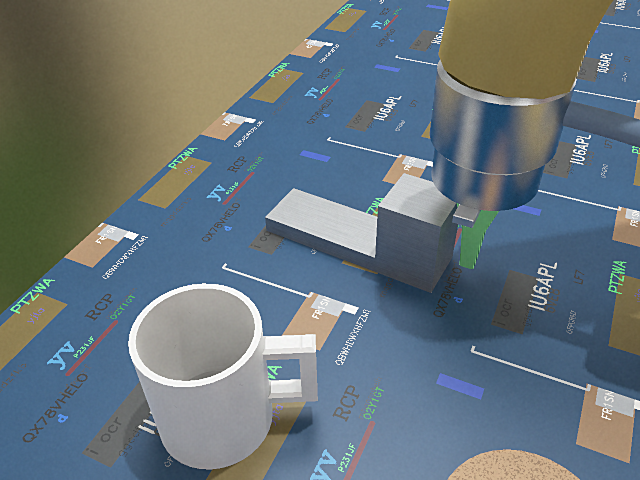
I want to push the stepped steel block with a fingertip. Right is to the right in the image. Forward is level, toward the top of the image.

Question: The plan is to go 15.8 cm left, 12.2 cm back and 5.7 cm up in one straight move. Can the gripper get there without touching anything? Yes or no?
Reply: No
